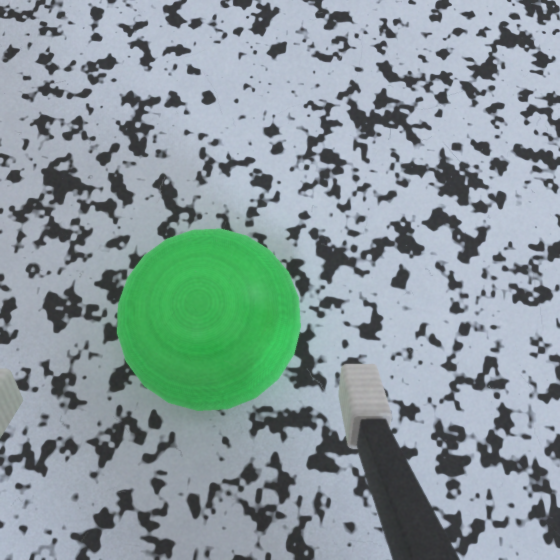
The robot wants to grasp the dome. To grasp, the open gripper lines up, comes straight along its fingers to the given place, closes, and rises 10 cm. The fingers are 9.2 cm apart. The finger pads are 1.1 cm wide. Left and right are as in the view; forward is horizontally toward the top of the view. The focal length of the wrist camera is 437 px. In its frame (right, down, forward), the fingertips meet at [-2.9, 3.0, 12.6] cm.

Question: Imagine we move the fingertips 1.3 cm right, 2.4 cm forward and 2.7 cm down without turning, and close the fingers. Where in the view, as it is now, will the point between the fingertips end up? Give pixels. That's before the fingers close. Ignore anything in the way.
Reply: [234, 313]

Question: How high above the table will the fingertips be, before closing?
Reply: 1.7 cm

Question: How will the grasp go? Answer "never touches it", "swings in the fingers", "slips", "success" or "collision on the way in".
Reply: success

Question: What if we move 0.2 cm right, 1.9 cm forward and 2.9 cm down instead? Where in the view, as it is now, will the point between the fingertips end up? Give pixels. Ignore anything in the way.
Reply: [205, 327]

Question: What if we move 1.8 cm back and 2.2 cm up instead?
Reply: [157, 463]
